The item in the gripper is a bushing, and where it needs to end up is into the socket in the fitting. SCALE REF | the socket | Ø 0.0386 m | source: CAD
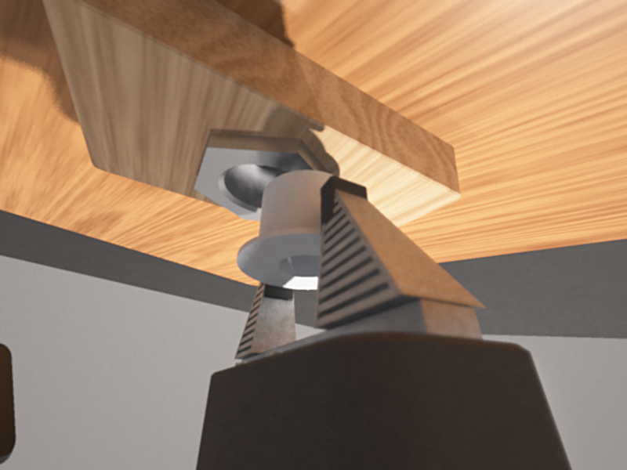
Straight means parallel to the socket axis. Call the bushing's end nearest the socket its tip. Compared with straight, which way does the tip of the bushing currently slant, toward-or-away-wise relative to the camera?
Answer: Away from the camera

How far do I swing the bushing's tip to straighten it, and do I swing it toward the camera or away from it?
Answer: 6.3°, toward the camera

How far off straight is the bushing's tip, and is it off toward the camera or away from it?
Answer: 6.3°, away from the camera

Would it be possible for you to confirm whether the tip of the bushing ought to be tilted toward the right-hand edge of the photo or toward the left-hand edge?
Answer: It ought to be tilted toward the right-hand edge.

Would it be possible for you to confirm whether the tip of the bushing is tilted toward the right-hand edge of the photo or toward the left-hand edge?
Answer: It is tilted toward the left-hand edge.

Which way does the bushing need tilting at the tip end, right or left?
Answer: Right

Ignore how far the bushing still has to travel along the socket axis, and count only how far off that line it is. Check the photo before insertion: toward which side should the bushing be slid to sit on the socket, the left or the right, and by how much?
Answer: The left, 18.9 mm

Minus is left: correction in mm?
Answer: -18.9 mm

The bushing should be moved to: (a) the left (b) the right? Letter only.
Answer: a

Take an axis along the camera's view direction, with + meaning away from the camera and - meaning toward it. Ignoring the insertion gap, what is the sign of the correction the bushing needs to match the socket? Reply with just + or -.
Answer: +

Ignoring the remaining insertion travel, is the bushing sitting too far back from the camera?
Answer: No.
